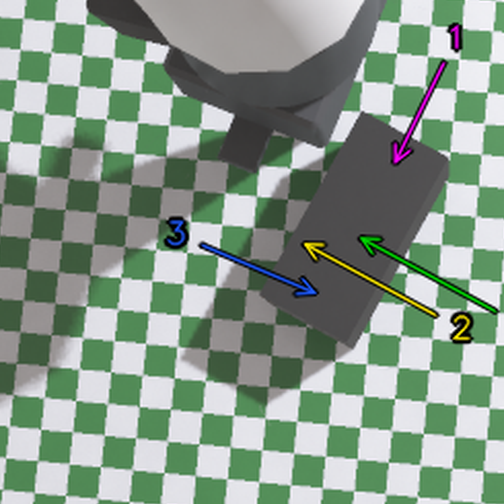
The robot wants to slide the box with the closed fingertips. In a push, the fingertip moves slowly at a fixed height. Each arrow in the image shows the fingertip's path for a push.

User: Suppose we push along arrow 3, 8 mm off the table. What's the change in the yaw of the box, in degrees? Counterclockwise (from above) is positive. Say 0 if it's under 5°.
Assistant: 21
